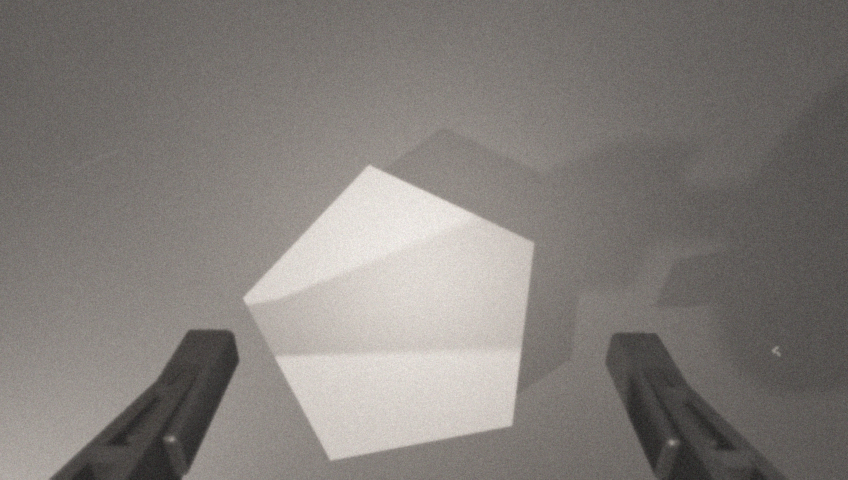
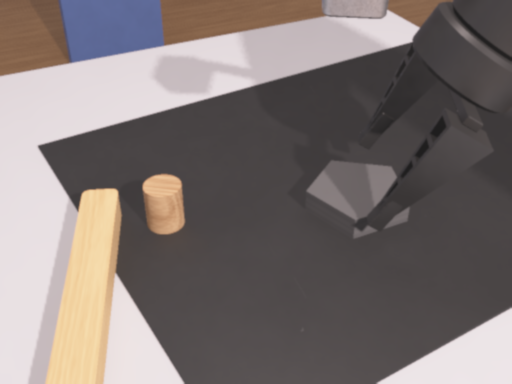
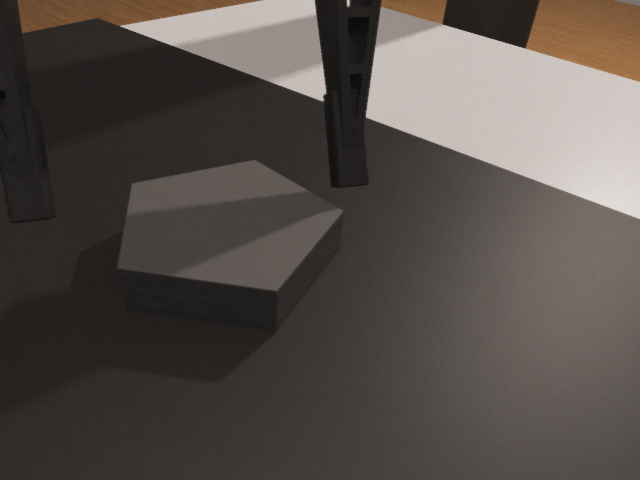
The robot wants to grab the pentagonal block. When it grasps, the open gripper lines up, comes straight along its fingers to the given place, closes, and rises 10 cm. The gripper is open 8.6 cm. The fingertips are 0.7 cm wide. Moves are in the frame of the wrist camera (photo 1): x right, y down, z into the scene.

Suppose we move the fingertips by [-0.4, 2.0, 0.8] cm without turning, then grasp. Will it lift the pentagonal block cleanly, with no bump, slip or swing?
Yes
